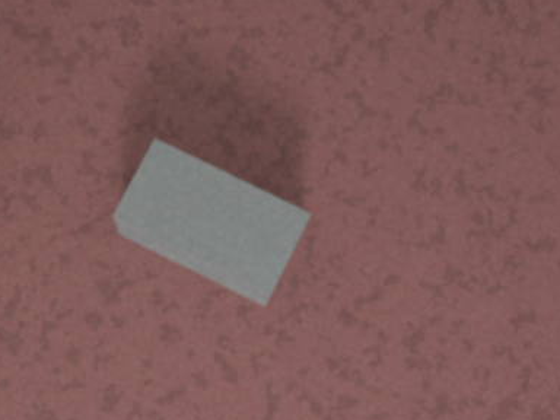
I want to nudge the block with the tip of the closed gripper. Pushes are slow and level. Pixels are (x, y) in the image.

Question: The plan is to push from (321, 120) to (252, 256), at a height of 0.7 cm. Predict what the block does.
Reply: It slides, and turns clockwise by about 35° (seen from above).
